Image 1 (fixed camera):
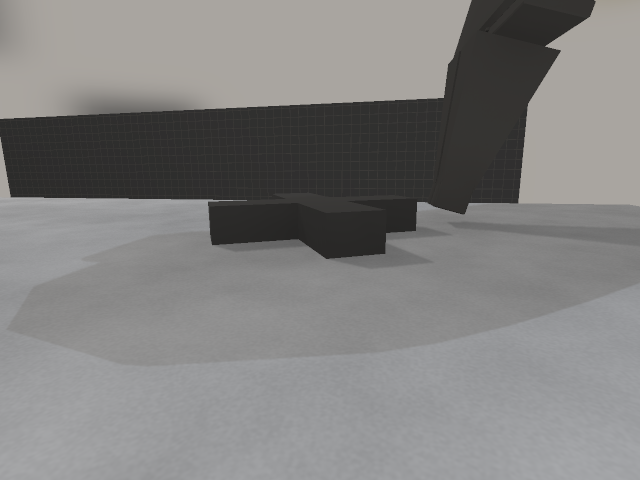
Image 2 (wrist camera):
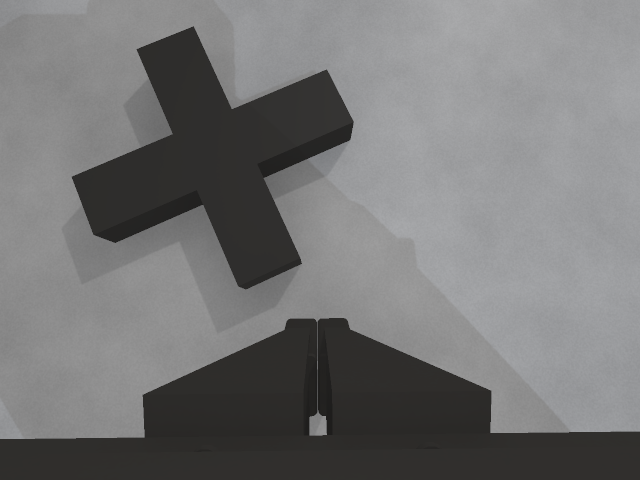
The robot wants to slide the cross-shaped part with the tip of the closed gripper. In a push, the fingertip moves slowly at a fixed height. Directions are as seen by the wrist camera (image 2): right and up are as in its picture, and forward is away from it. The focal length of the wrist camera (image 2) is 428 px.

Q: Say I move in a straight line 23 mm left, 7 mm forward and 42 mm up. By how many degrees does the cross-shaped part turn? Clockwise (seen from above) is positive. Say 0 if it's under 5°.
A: 0

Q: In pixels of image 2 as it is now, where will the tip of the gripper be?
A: (256, 226)

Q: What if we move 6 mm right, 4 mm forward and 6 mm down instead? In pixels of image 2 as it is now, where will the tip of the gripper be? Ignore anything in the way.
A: (333, 356)

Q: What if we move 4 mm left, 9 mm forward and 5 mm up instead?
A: (306, 322)

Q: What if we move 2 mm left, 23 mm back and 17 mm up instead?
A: (309, 303)

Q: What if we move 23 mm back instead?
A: (317, 361)
